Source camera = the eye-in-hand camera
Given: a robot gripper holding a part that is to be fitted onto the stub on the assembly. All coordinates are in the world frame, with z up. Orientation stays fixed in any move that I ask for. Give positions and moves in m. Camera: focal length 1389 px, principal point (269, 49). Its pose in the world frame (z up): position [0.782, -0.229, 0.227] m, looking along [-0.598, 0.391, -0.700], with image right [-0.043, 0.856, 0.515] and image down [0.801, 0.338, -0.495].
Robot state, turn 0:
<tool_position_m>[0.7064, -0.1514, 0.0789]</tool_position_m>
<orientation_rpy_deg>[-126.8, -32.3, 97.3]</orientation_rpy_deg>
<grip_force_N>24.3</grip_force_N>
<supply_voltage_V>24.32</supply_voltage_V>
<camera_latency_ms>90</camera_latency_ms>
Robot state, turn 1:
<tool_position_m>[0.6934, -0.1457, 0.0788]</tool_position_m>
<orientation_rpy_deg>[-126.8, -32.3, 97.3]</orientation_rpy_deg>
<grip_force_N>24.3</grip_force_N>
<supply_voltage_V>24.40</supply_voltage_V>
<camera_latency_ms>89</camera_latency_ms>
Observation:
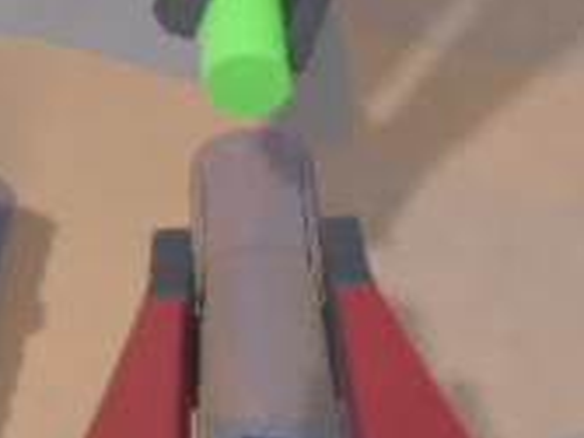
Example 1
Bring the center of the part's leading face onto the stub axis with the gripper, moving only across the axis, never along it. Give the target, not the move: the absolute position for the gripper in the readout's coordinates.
[0.6934, -0.1457, 0.0788]
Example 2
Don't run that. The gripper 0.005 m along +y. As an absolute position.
[0.6934, -0.1407, 0.0788]
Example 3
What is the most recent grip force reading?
24.3 N
